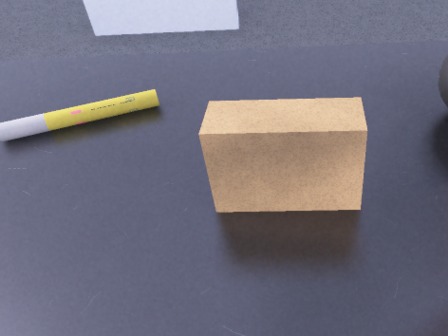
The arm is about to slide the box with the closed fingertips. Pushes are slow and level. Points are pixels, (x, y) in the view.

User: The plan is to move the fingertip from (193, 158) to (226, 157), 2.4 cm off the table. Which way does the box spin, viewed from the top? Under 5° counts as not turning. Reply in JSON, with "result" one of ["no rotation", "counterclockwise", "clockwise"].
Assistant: {"result": "no rotation"}
